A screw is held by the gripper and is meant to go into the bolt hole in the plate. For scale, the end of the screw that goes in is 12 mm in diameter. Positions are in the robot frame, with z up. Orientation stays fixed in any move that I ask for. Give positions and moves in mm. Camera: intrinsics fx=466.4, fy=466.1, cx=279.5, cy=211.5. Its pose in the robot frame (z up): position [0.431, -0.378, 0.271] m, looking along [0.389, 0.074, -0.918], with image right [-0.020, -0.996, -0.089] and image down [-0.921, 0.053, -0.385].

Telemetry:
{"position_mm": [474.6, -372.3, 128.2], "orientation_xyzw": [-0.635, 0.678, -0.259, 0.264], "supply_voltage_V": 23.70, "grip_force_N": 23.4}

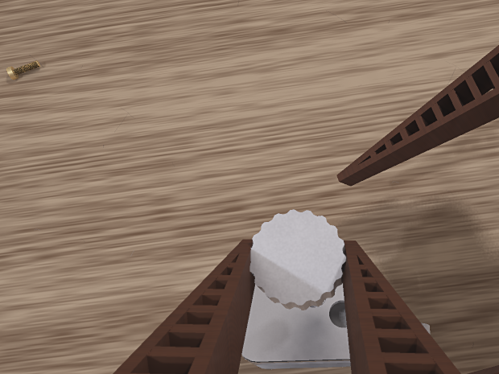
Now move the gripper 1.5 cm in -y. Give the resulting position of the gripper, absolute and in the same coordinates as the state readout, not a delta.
[474.6, -387.3, 128.2]

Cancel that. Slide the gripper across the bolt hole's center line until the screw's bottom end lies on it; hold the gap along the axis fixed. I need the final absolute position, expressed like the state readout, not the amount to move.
[471.7, -385.4, 128.2]
